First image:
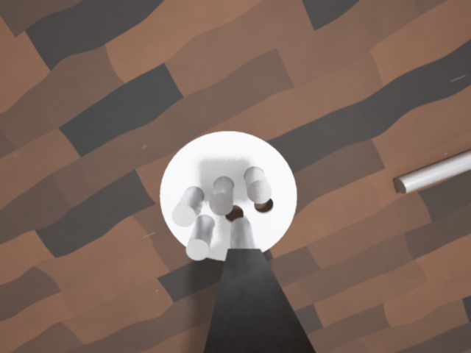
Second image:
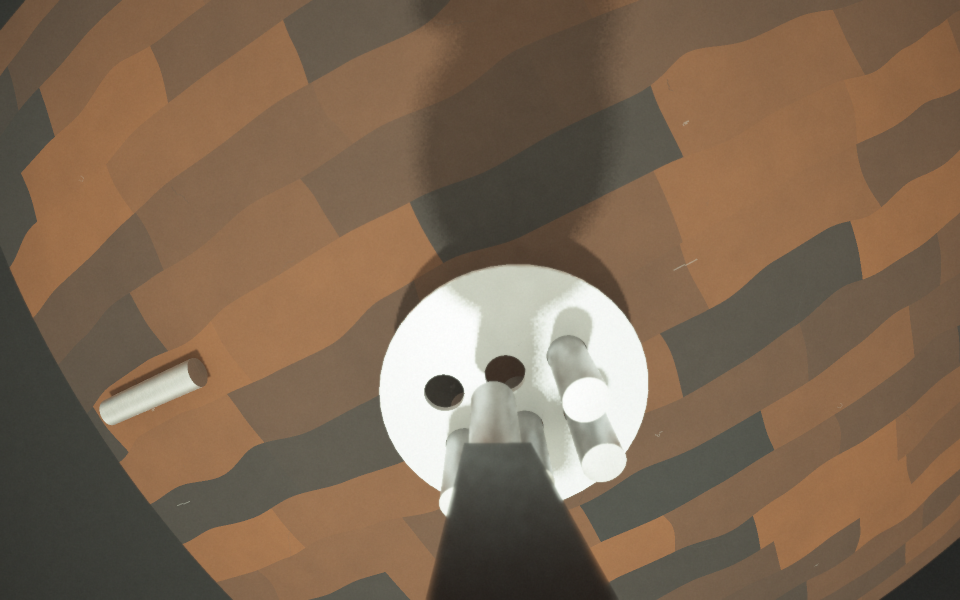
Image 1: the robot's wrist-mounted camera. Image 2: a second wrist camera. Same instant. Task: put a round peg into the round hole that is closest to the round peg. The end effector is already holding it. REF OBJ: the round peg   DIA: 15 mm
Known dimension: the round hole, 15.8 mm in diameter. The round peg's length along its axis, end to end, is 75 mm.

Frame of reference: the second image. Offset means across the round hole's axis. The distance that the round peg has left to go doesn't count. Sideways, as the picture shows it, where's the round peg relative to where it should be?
Too far left
